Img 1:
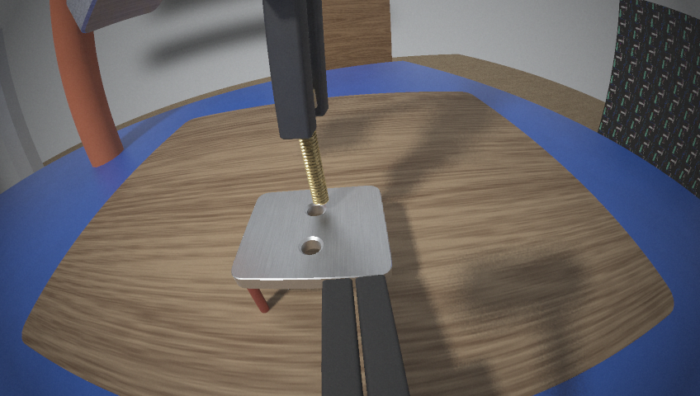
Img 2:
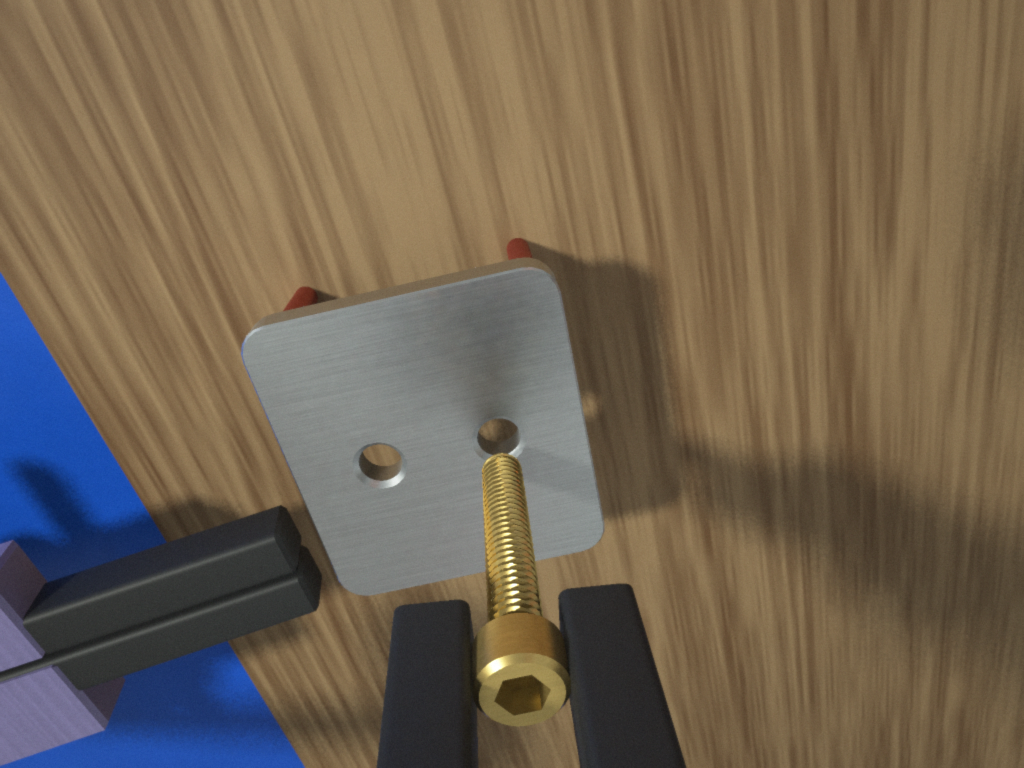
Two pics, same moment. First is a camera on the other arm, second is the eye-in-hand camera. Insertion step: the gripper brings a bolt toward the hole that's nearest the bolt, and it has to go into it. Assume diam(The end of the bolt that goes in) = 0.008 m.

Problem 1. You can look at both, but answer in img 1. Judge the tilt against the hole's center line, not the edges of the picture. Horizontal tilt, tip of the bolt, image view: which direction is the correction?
Left
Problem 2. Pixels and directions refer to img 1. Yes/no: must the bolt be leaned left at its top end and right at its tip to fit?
no
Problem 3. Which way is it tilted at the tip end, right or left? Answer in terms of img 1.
right
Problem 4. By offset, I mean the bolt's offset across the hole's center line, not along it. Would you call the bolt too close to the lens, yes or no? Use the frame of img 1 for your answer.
Yes
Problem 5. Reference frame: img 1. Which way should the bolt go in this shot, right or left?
It should go left.
